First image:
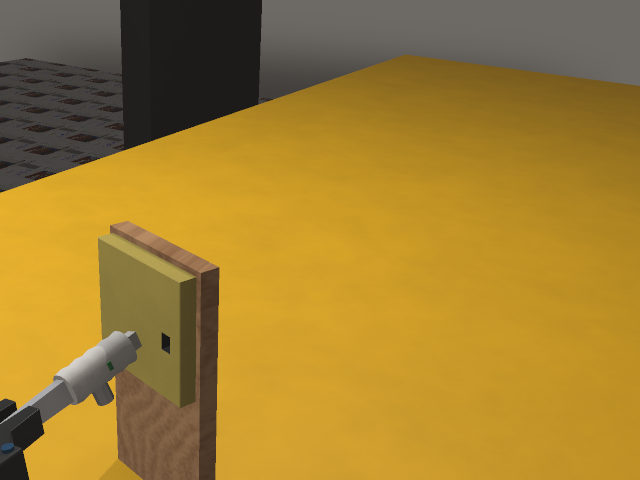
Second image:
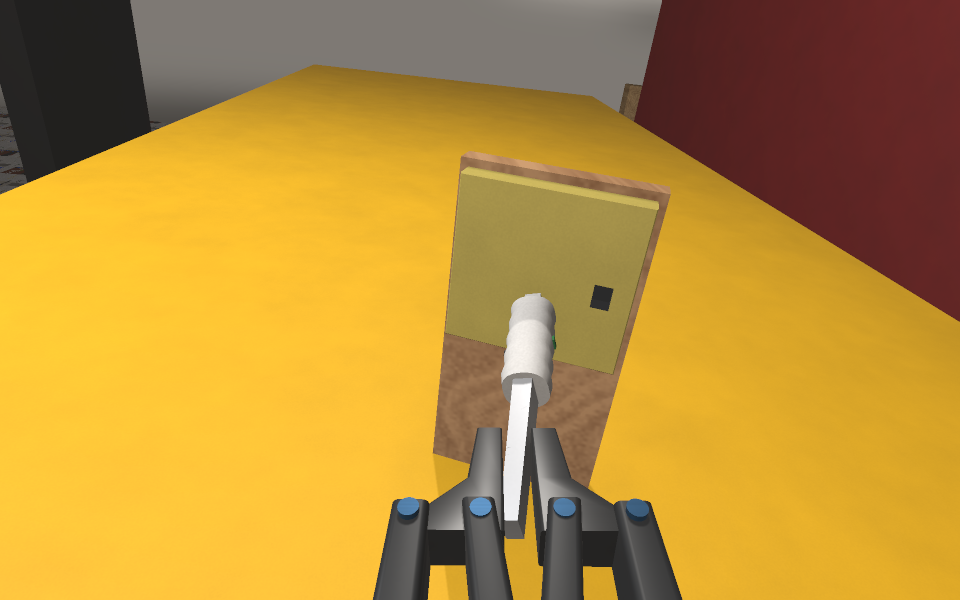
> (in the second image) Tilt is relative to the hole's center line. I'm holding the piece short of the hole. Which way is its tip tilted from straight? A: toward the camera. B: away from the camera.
A
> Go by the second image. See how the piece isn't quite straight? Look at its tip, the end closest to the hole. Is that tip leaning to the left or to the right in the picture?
Left
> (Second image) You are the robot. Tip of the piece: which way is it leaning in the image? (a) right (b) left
b
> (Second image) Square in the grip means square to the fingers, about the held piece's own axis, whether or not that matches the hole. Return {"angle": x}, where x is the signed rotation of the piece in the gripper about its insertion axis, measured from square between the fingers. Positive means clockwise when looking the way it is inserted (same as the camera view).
{"angle": -13}
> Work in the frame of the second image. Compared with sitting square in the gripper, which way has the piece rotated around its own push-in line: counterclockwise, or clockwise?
It has rotated counterclockwise, by 13 degrees.
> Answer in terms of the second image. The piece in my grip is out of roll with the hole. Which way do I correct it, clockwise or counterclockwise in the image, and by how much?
Clockwise, by 17°.
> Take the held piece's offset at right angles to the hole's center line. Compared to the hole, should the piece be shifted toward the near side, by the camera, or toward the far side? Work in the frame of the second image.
Toward the near side, 8.3 mm.
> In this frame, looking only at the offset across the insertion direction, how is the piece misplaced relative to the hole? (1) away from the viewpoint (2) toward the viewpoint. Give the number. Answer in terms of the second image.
1
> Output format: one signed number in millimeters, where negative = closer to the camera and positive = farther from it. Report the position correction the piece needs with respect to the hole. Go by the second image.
-8.3
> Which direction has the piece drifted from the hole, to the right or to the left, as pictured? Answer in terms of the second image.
It has drifted to the left.
